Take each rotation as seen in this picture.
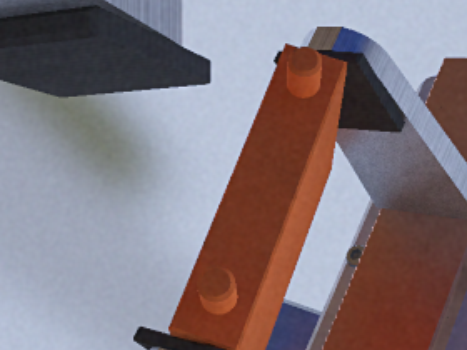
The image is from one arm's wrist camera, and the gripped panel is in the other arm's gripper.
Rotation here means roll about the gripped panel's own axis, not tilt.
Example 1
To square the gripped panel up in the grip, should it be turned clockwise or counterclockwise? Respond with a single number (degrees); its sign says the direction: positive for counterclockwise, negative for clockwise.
-3.7
